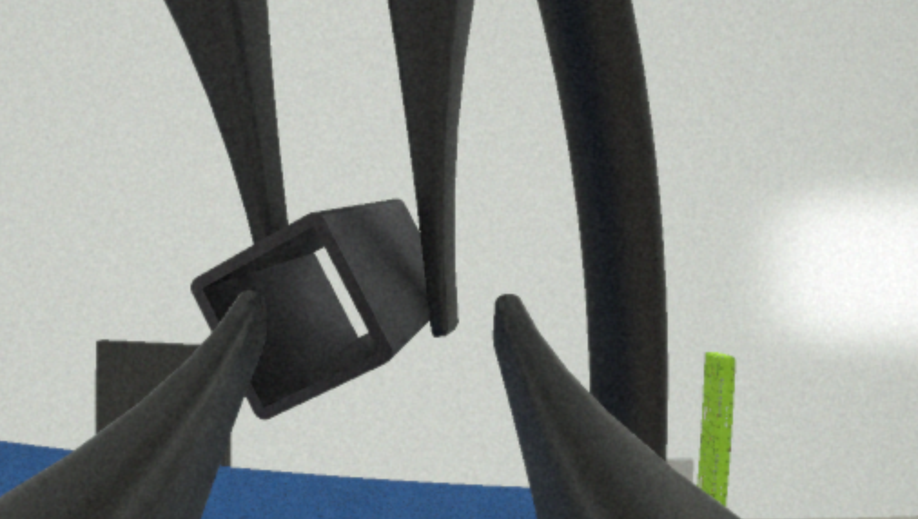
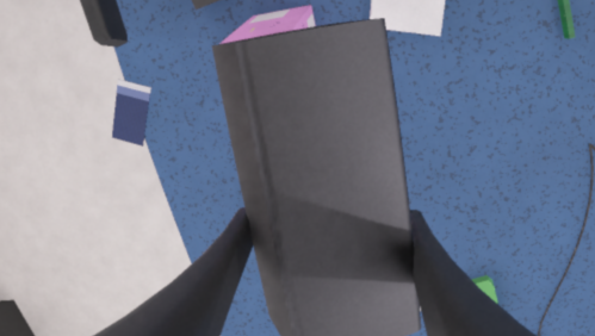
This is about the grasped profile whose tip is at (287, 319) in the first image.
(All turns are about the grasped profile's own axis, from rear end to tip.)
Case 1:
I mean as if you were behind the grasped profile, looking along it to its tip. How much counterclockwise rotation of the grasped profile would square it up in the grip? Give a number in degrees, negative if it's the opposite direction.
+21.9
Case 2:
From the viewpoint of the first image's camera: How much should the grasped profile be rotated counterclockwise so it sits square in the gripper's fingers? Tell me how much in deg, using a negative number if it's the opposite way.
-21.9
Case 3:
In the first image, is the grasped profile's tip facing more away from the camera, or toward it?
toward
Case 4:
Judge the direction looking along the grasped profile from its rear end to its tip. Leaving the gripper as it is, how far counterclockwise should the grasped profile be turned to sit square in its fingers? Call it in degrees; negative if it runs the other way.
+21.9
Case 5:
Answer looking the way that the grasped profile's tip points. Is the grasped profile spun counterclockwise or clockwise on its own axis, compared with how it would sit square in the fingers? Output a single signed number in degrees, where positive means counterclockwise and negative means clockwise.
-21.9
